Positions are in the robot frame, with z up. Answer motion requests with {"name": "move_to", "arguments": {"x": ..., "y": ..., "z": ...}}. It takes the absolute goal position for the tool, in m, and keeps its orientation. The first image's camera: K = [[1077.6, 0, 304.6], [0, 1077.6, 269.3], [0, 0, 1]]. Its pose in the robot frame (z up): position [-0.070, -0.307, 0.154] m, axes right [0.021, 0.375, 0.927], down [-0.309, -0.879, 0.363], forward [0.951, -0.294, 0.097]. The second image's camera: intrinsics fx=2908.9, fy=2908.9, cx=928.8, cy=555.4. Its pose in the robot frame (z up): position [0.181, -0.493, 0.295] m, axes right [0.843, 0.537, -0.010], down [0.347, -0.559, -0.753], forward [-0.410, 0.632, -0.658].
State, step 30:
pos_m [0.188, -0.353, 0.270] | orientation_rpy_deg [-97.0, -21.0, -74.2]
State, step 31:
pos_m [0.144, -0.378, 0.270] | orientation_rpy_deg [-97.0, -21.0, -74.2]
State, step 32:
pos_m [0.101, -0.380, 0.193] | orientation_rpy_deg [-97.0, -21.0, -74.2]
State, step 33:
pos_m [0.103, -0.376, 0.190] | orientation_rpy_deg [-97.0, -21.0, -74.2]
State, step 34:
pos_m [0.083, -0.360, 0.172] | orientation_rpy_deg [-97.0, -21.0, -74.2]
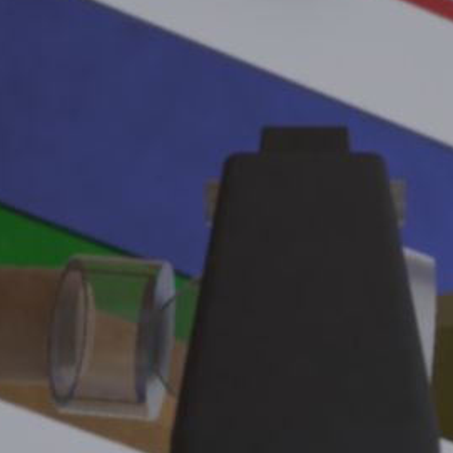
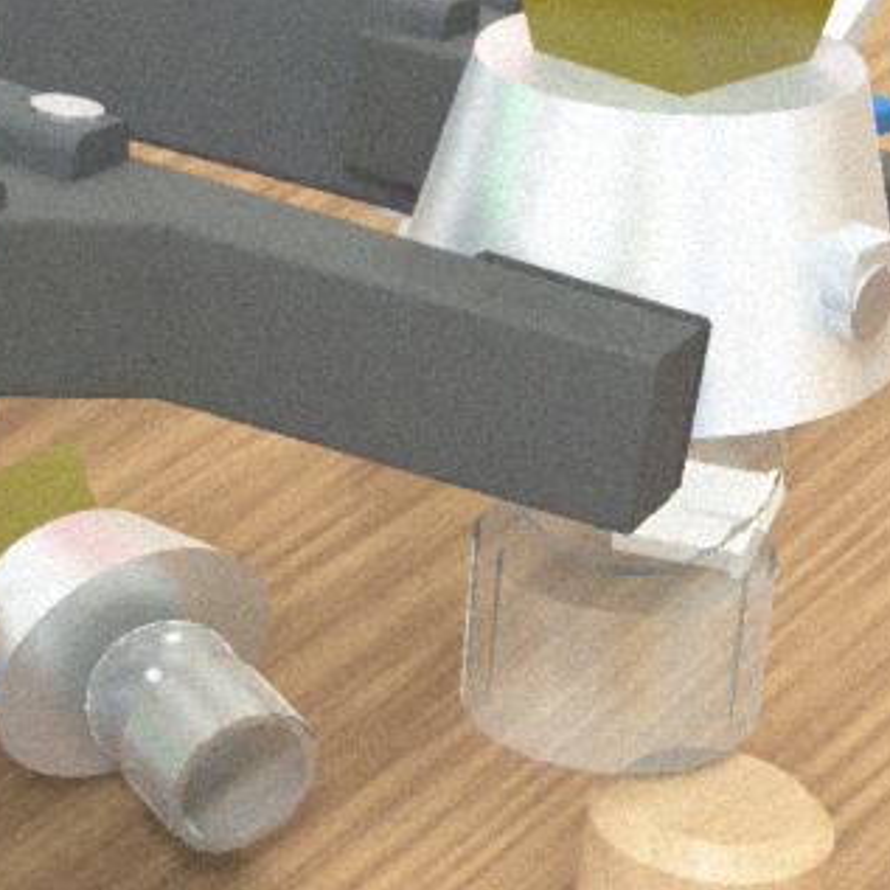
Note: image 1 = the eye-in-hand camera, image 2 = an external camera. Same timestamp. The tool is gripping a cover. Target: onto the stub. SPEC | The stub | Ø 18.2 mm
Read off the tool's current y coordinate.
-0.360

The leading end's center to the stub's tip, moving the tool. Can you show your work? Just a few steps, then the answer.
Now at [0.083, -0.360, 0.172]
Move by [0.013, -0.004, 0.001]
x: 0.083 + 0.013 = 0.096
y: -0.360 - 0.004 = -0.364
z: 0.172 + 0.001 = 0.173
Answer: {"name": "move_to", "arguments": {"x": 0.096, "y": -0.364, "z": 0.173}}

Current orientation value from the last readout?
[-97.0, -21.0, -74.2]

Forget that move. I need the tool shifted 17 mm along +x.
{"name": "move_to", "arguments": {"x": 0.100, "y": -0.360, "z": 0.172}}
